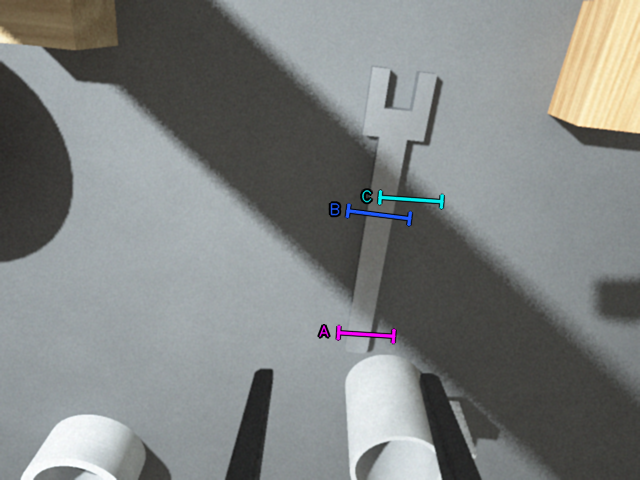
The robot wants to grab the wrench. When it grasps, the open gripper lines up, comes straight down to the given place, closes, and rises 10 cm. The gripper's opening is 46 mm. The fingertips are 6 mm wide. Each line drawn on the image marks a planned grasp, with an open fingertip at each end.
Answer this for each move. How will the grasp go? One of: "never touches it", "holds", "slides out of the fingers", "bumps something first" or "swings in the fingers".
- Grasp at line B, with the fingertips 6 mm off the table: holds
